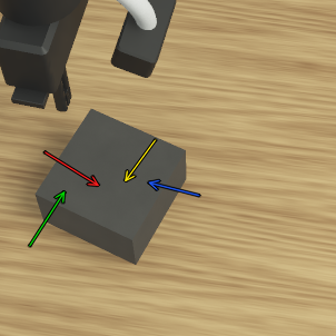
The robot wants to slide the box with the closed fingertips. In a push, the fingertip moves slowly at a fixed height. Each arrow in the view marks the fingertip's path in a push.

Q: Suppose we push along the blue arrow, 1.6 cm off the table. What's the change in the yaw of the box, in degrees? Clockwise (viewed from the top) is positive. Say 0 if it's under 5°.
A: -12

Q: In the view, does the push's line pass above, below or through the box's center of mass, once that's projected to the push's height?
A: Above it

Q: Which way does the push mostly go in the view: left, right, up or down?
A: left

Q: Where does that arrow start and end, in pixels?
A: From [199, 195] to [149, 182]
